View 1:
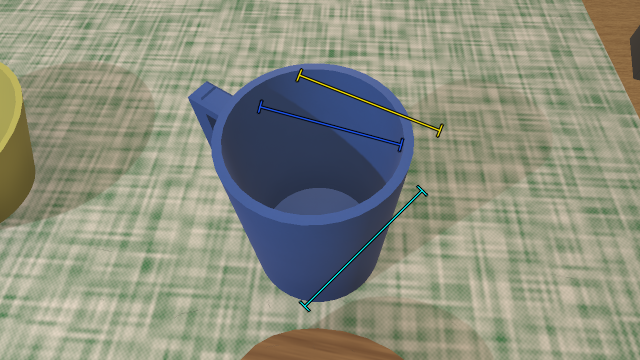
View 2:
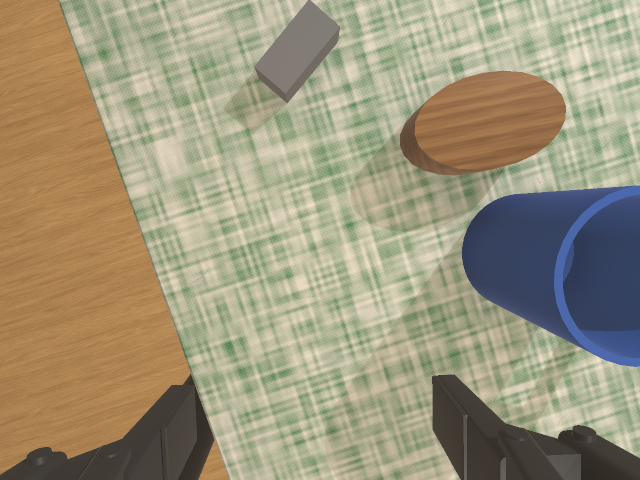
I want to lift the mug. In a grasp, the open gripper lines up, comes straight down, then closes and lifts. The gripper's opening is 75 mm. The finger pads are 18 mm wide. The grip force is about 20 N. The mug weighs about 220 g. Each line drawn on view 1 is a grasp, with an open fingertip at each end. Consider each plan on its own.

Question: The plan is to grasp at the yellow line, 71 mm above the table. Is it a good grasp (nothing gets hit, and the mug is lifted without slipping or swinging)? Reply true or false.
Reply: false

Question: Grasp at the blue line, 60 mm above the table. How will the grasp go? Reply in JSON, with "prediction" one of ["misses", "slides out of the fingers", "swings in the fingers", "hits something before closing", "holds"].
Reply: {"prediction": "slides out of the fingers"}
